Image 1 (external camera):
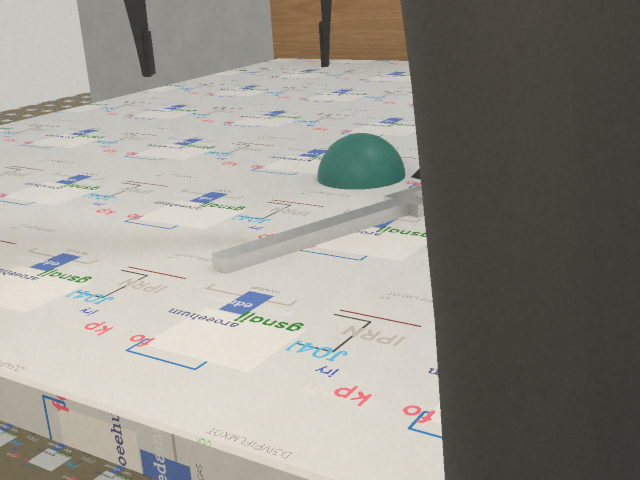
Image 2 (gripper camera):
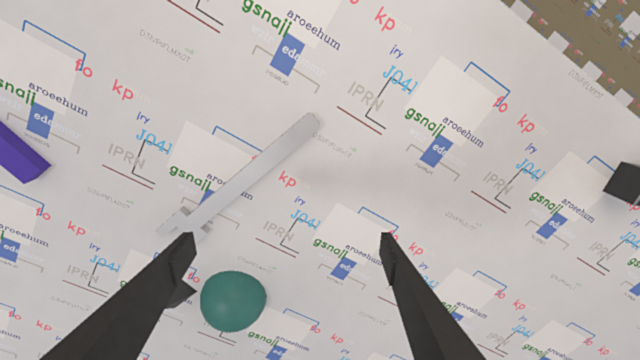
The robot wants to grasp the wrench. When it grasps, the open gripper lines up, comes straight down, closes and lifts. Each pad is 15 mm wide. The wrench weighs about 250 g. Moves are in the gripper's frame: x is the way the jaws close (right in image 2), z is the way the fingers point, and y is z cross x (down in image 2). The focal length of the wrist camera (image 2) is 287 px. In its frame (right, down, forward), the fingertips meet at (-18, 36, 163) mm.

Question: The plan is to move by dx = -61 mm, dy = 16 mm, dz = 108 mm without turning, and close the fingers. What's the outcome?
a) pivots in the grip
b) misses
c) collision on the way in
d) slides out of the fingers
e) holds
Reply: e

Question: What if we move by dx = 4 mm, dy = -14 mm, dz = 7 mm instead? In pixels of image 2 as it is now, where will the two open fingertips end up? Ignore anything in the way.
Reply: (203, 215) and (386, 215)

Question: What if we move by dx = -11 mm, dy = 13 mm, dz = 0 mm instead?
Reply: (179, 261) and (358, 261)

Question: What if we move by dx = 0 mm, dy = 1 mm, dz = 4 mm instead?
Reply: (198, 240) and (378, 240)

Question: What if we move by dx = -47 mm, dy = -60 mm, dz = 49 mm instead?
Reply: (136, 117) and (300, 119)

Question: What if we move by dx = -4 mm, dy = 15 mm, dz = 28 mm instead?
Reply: (209, 237) and (363, 237)

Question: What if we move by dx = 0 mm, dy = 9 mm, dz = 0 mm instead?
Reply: (198, 256) and (378, 255)

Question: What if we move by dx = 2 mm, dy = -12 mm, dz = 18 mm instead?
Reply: (207, 209) and (379, 209)

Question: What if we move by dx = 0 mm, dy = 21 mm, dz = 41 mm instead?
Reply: (221, 233) and (365, 233)
